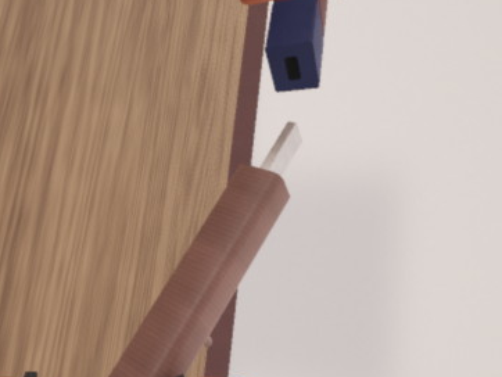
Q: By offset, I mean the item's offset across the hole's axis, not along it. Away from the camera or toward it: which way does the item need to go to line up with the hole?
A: away

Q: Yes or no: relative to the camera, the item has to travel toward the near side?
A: No

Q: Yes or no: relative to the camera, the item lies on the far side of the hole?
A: No

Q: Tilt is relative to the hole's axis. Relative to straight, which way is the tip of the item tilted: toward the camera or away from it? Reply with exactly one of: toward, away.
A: toward

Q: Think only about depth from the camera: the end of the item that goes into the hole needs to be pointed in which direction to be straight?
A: Away from the camera

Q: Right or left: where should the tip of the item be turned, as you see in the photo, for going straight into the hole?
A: left

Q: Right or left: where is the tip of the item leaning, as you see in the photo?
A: right

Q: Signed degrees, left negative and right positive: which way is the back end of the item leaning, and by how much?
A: -21°

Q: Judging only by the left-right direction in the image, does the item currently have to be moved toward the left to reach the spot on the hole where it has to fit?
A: Yes

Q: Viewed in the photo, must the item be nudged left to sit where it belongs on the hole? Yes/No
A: Yes

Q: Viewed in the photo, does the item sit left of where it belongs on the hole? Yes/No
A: No
